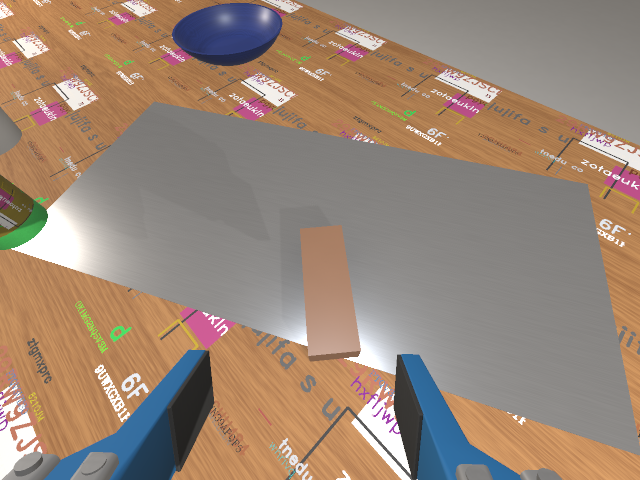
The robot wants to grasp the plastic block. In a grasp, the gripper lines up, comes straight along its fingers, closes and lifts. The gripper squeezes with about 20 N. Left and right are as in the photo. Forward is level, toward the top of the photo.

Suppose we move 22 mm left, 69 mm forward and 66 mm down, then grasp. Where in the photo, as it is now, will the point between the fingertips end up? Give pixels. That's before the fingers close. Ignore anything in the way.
(281, 282)

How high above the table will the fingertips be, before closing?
17 mm

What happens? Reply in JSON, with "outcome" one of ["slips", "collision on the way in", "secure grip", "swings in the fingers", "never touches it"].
{"outcome": "collision on the way in"}

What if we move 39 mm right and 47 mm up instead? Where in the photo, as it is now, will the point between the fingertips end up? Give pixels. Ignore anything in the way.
(450, 355)

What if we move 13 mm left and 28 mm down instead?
(278, 386)

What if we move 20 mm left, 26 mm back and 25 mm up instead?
(218, 476)

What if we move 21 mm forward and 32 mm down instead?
(308, 341)

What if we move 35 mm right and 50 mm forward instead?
(381, 260)

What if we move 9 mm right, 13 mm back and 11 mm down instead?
(326, 417)

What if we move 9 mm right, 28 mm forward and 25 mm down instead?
(326, 324)

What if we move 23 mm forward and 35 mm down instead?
(309, 338)
